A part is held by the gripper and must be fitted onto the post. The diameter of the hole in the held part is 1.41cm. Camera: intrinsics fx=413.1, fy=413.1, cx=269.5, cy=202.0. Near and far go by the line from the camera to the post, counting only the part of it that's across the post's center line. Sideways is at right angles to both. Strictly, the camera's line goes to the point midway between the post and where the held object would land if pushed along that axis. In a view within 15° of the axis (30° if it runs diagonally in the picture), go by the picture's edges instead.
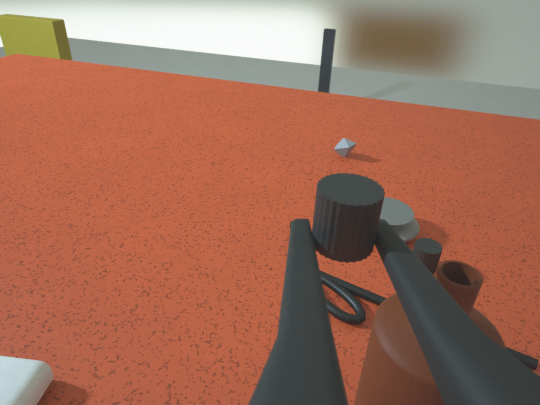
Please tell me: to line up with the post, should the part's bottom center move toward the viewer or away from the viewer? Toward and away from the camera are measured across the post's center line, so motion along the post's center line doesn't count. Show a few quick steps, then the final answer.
Bottom at x=342, y=242, post at x=459, y=273
Gap along the axis ≈ 11.1 mm
Pushed straight on, it lands at x=337, y=271
Its miss has a component of 32.1 px toward the viewer
Scale that way ≈ 1.99 px/mm
Offset = 32.1 / 1.99 = 16.1 mm
=> Away
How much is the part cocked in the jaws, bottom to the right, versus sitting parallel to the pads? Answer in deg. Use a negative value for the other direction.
-2
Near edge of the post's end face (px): x=459, y=286
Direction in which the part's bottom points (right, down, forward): [-0.03, 0.85, 0.52]
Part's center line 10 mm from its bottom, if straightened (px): x=346, y=214
